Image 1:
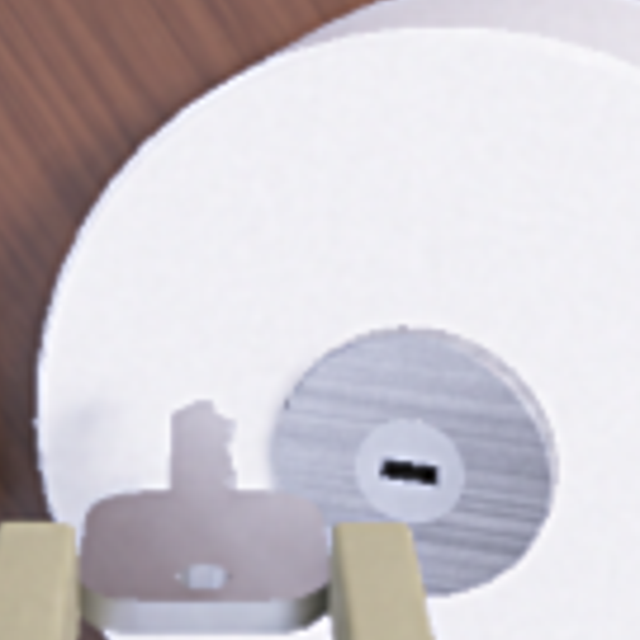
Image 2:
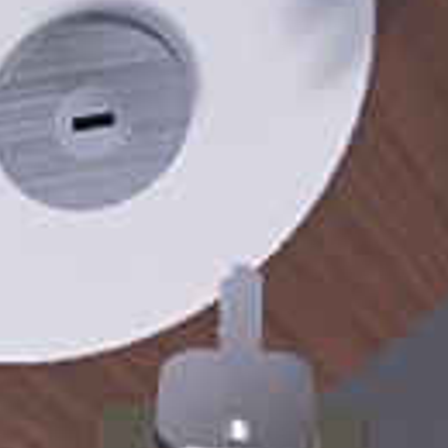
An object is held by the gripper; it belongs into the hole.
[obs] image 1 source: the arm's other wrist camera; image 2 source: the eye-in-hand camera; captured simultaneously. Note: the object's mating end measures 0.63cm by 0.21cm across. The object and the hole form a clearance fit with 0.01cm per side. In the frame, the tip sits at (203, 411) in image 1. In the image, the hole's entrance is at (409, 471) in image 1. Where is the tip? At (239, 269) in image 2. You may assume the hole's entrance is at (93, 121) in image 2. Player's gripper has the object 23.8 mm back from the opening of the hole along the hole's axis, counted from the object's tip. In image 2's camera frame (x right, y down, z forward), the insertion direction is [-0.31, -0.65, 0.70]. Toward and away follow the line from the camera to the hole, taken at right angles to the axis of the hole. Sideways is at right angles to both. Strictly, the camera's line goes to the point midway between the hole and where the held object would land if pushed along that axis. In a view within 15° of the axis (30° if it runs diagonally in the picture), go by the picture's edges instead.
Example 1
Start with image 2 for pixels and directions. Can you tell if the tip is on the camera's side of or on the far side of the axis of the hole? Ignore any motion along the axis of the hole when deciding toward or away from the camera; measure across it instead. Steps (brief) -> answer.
Image 2: tip at (239, 269), hole at (93, 121)
Image 1: tip at (203, 411), hole at (409, 471)
Let g be the gap along the axis, d the offset away from image 2's camera, and s the offset to the right in image 2
s ≈ 7.7 mm
In image 2 it looks 28.6 mm out along the axis: 0.52 g + 0.85 d - 0.03 s = 28.6
In image 1 it looks 6.1 mm out along the axis: 0.46 g - 0.54 d + 0.71 s = 6.1
Solving: g = 24.0 mm, d = 19.3 mm
Final answer: Far side
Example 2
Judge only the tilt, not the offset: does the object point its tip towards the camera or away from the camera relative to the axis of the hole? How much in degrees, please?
Away, 10°
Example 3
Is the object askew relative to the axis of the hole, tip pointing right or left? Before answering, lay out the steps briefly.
Tip at (239, 269)
30 mm back along its center line: (236, 400)
If it were straight, that would be at (317, 394)
The difference has a component of 72.7 px left
At about 7.69 px/mm, that's 72.7 / 7.69 = 9.5 mm
Its rear end leans asin(9.5 / 30) = 18° that way, so its tip points right
Final answer: Right
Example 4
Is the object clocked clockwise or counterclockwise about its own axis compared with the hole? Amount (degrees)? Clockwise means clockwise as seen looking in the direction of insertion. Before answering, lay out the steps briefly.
Across its tip, its midline runs from (233, 268) to (246, 269)
Matched to the hole, that would run from (233, 268) to (246, 269)
So it's rolled about 0°
Final answer: 0°
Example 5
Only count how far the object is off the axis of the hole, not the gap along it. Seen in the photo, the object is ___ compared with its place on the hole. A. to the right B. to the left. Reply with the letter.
A
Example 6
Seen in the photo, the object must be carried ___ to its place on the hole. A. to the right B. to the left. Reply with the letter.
B
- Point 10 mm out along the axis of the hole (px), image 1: (384, 507)
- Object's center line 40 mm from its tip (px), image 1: (203, 608)
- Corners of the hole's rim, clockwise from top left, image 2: (71, 117), (114, 111), (114, 125), (72, 132)
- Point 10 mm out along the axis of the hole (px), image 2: (111, 154)
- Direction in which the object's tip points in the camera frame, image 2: [0.05, -0.67, 0.74]
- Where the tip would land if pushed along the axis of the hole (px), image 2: (189, 186)
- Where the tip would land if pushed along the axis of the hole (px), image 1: (281, 334)
